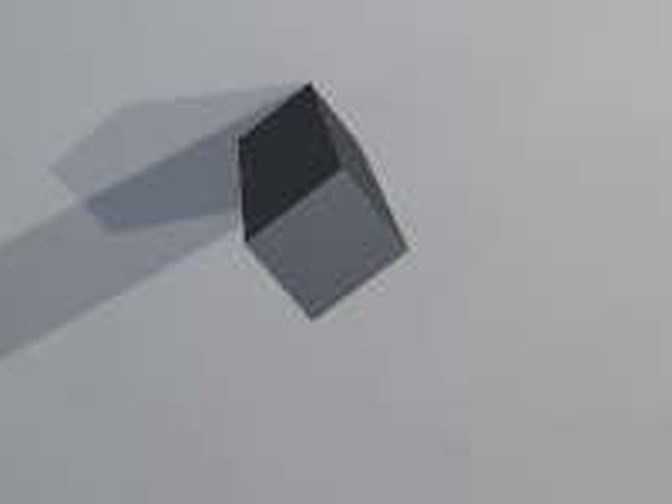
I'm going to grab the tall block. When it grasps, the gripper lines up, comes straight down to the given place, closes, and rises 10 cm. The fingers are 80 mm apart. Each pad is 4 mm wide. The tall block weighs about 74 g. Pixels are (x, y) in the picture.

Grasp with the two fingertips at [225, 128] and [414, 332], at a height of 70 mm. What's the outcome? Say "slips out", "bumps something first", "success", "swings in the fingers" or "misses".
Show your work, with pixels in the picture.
Way in: clear.
The fingers overlap it by 29 mm from their tips.
Width at the pads: 28 mm
Once gripped, the pads press on it head-on.
Weight: about 74 g
Center of mass: [311, 187], 3 mm horizontally from the middle of where it's gripped
The pads can hold that.
Answer: success
